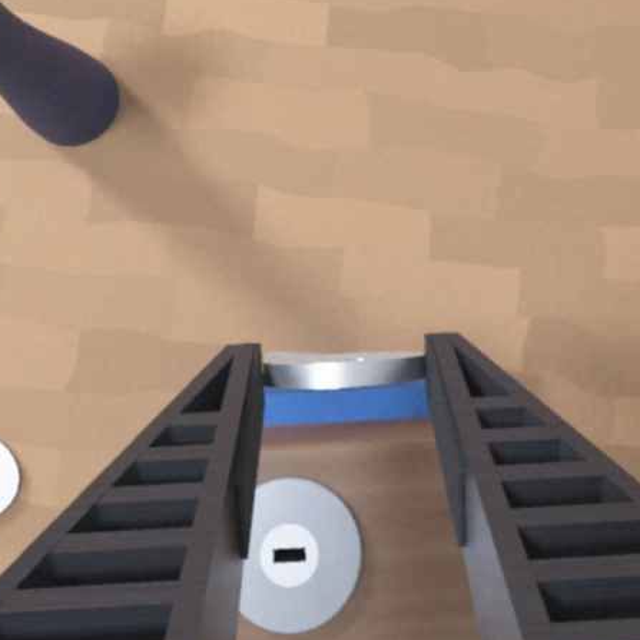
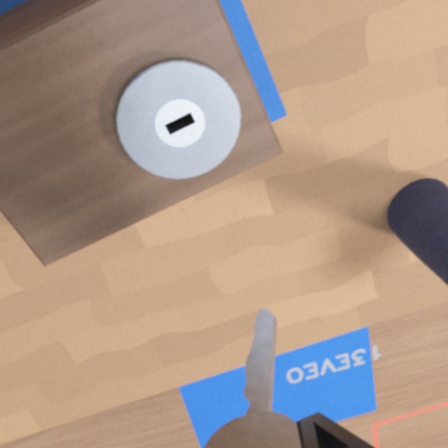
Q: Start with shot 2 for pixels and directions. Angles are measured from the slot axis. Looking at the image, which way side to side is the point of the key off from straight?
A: Right
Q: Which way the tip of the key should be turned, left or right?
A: It should be turned to the left.
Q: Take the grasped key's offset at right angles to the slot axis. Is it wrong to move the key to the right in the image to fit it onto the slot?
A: Yes
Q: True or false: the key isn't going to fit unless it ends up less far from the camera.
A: True
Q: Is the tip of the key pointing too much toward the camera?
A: Yes
